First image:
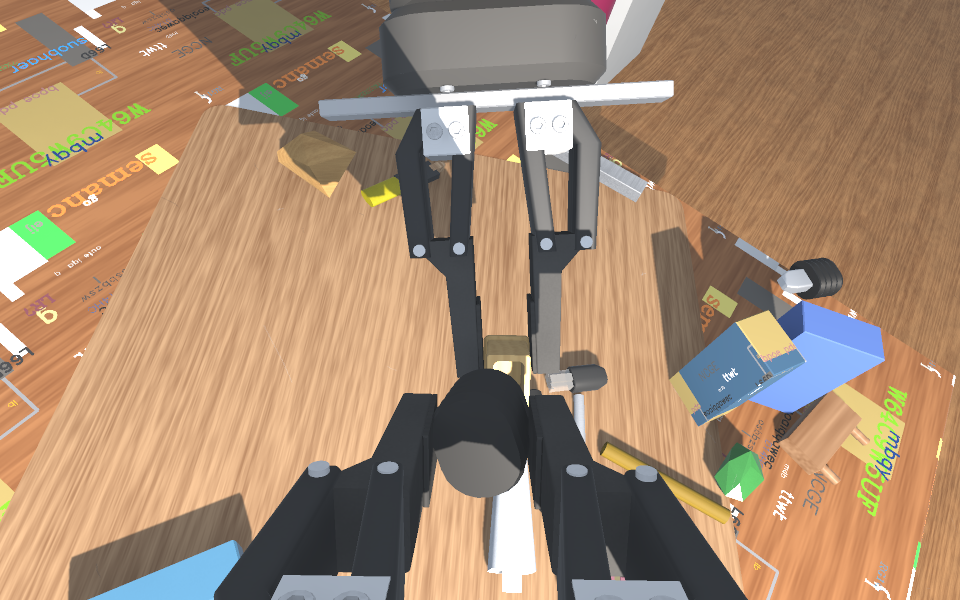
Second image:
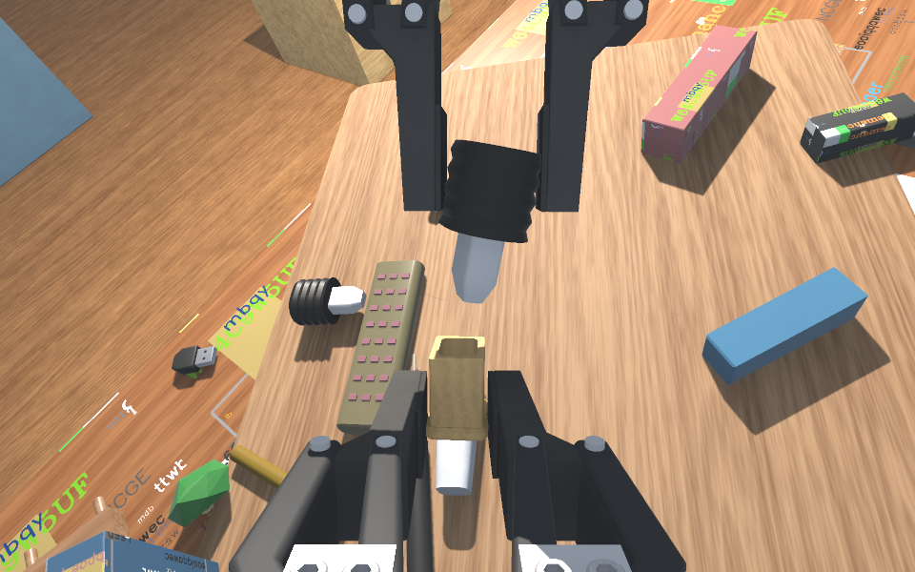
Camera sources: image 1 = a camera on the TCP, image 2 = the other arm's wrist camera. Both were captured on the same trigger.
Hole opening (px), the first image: [508, 383]
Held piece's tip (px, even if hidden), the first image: [500, 393]
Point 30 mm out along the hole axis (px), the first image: [511, 413]
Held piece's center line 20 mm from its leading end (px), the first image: [491, 414]
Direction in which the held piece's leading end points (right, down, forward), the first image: [0.19, -0.18, 0.97]
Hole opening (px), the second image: [458, 346]
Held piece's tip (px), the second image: [469, 298]
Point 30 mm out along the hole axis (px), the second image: [458, 253]
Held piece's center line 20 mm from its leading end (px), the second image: [481, 235]
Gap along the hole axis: 16.2 mm
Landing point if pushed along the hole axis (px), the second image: [468, 348]
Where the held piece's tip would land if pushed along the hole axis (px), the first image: [499, 379]
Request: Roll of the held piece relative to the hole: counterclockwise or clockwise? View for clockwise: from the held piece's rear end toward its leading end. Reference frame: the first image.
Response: Counterclockwise
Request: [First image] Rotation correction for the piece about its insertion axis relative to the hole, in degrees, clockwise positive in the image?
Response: +19
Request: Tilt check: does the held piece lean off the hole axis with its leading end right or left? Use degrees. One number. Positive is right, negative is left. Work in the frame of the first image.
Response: 10
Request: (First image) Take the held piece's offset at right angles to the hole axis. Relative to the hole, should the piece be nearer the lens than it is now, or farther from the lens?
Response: Farther
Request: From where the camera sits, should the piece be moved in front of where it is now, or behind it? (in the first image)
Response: behind
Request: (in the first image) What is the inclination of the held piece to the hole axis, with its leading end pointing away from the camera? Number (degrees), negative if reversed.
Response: 1
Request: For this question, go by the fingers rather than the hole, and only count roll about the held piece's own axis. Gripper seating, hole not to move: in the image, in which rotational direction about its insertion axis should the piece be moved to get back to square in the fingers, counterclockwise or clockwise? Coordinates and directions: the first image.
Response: Clockwise
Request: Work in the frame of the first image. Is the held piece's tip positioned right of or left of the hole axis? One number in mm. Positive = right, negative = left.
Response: -3.1
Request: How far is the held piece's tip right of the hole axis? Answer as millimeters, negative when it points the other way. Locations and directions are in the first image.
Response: -3.1
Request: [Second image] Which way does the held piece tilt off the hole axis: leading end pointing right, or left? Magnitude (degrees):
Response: 10° left
